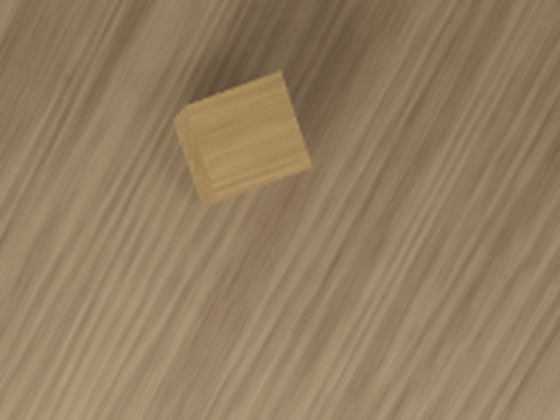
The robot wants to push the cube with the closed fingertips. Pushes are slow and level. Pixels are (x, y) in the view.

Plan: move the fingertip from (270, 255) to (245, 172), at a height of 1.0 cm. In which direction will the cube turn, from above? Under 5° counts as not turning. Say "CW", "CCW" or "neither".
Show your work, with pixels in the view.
In the view, it goes mostly up.
The center of mass is at (239, 142).
The push's line passes through the center of mass.
Pushing up, through the center of mass, slides it with almost no turn.
Answer: neither
